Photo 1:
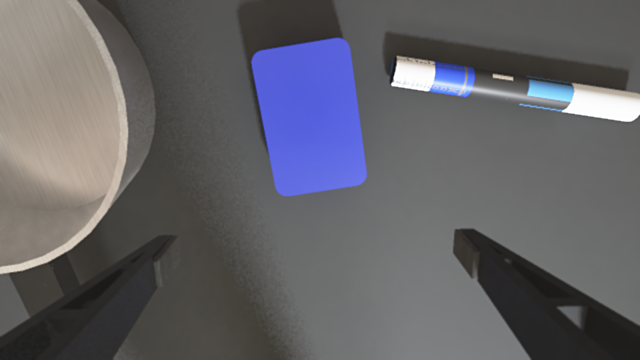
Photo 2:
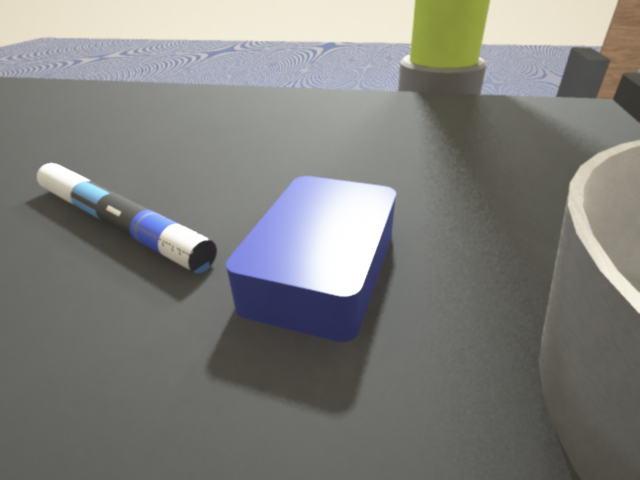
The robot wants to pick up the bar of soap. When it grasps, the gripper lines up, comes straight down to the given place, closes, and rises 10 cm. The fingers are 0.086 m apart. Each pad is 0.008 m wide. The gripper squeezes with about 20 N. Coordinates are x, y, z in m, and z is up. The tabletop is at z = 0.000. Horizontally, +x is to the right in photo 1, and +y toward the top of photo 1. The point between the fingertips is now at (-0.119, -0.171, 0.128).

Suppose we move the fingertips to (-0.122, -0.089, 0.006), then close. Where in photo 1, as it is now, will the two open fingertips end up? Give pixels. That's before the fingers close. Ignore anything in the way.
(229, 14) and (388, 11)

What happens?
The fingers miss it, and close on air.

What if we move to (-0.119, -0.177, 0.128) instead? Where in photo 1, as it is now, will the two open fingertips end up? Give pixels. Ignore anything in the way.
(180, 265) and (450, 259)

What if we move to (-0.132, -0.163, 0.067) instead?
(191, 175) and (382, 171)
